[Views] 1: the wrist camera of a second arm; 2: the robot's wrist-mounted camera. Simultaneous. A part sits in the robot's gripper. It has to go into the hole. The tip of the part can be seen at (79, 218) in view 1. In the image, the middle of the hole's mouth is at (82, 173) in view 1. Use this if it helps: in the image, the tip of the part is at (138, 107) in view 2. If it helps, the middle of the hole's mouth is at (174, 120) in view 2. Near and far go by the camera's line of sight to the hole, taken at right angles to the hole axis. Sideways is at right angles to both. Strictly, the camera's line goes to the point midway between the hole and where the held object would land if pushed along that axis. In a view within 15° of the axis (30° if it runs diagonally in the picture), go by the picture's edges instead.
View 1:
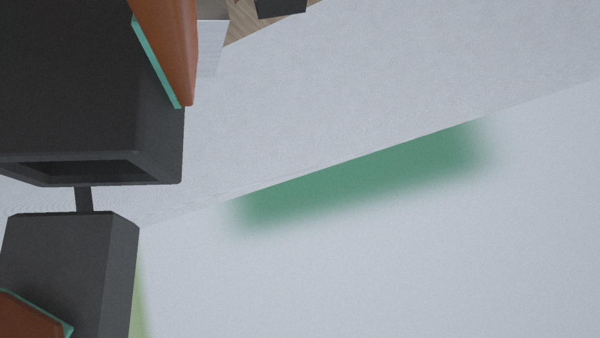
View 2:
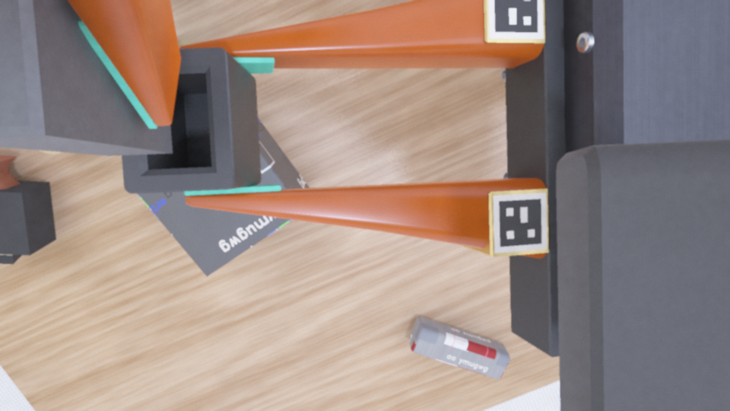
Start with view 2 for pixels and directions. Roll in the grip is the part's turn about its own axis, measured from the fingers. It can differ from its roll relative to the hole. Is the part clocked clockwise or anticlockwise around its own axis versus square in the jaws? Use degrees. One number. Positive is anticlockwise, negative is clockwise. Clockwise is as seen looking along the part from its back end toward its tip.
1
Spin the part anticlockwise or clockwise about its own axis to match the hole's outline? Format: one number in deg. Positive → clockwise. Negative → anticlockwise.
0
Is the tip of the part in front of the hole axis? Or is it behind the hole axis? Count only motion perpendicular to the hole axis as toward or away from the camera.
behind
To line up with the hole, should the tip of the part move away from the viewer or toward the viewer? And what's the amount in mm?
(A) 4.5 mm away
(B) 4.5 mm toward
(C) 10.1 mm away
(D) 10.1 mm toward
B
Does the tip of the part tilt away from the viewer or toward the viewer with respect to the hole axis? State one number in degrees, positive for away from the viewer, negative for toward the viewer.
5
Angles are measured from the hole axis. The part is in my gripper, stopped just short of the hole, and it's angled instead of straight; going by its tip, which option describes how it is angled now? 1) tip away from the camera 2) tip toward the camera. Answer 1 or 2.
1
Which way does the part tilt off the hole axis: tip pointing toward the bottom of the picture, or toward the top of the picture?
down
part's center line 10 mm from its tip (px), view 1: (70, 273)
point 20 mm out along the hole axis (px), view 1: (70, 288)
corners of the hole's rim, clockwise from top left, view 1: (1, 164), (121, 161), (151, 179), (50, 182)
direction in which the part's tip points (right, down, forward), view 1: [-0.02, -0.94, 0.33]
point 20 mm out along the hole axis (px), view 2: (132, 109)
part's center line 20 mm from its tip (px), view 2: (95, 91)
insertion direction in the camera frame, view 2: [-0.02, -0.07, 1.00]
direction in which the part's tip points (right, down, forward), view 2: [-0.11, -0.07, 0.99]
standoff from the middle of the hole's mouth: 7.6 mm
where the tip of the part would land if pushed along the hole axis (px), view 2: (154, 112)
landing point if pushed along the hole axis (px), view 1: (83, 178)
